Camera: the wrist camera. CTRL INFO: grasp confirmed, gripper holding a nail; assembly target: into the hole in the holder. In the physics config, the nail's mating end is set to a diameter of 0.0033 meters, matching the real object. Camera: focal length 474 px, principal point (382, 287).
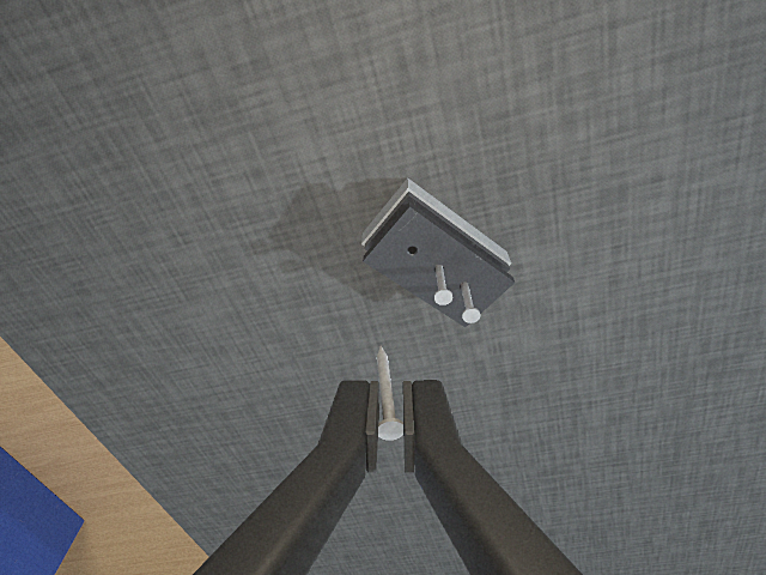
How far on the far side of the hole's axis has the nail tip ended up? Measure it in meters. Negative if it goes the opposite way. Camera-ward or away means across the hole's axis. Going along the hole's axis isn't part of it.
-0.0032
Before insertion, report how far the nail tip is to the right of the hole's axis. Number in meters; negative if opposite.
-0.0118
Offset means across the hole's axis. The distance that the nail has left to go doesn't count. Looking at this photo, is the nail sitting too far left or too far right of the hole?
It's sitting too far left.
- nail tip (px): (380, 346)
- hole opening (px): (412, 250)
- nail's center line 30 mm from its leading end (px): (390, 424)
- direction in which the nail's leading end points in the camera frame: [-0.08, -0.56, 0.82]
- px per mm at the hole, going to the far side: 2.1
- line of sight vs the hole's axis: 30°
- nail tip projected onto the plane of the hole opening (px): (384, 244)
